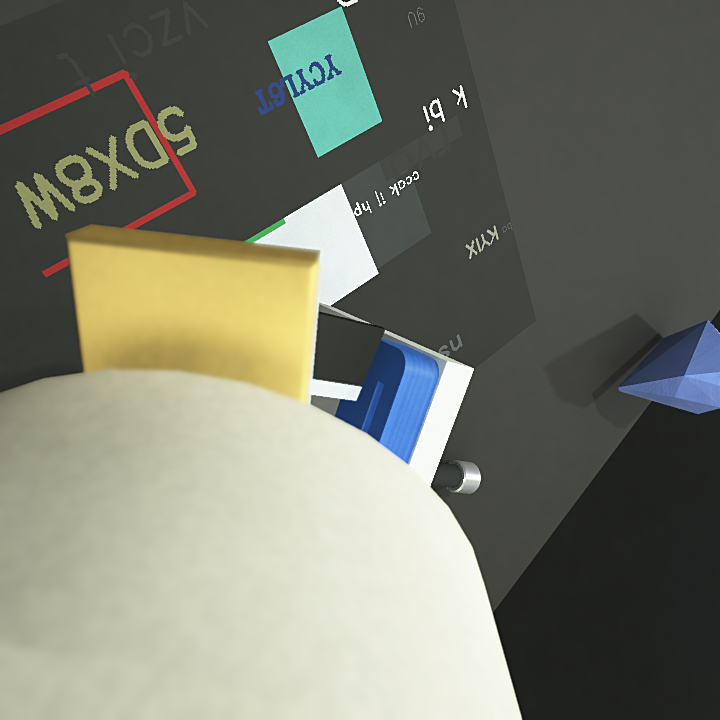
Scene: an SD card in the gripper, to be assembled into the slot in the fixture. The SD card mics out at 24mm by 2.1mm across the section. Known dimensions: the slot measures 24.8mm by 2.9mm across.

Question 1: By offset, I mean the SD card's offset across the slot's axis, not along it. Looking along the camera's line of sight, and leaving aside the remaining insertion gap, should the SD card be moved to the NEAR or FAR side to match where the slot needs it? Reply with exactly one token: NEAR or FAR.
FAR
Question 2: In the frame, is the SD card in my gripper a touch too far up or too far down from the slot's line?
up
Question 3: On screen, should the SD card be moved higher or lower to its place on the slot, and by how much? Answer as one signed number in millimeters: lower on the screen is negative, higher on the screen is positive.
-17 mm
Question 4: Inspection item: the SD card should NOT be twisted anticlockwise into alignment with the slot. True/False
False
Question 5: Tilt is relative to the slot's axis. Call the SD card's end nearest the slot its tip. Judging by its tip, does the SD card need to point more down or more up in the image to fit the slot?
down
